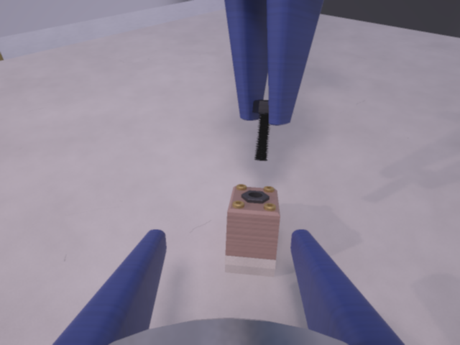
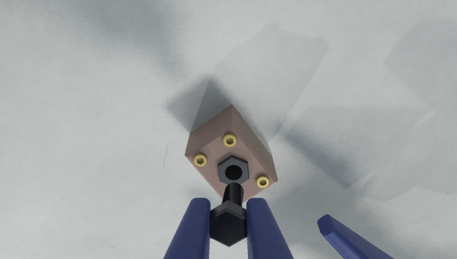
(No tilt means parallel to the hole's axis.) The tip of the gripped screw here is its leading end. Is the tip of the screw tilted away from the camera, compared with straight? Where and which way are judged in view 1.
No
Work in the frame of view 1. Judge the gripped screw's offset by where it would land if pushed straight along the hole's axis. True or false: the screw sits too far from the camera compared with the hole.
True
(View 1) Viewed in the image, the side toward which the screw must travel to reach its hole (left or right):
Left
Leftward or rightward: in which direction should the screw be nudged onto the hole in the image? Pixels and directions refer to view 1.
Leftward
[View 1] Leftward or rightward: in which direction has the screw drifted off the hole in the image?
Rightward
